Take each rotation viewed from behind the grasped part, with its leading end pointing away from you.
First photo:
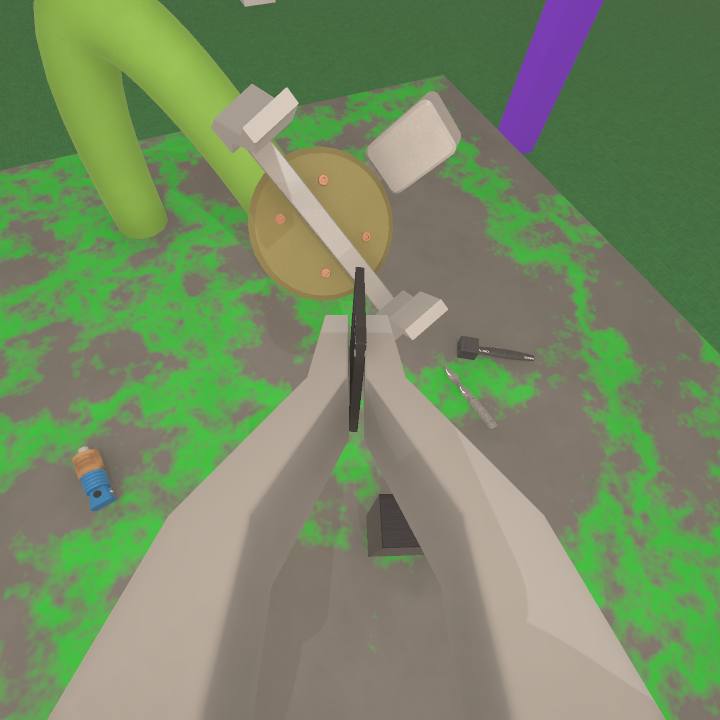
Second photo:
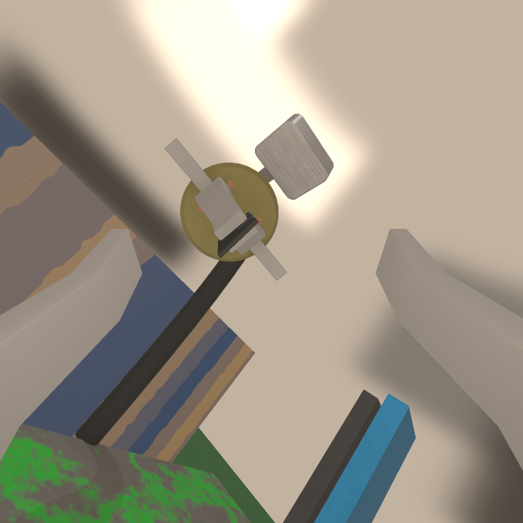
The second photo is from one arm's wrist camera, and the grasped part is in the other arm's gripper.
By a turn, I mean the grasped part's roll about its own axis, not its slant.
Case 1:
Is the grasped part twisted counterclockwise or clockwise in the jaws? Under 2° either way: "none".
Clockwise
